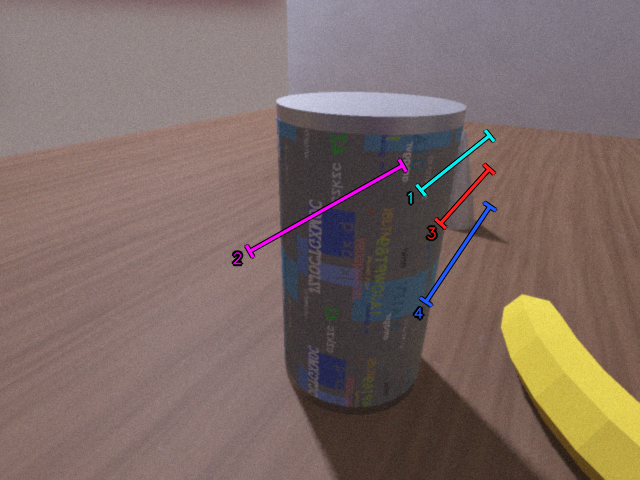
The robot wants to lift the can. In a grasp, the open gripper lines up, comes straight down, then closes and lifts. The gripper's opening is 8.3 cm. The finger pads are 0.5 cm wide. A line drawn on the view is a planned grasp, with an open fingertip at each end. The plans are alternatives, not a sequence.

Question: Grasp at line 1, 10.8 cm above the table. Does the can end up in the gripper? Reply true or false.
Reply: false

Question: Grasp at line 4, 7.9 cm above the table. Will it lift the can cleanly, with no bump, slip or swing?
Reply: No.

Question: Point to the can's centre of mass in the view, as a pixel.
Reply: [358, 251]
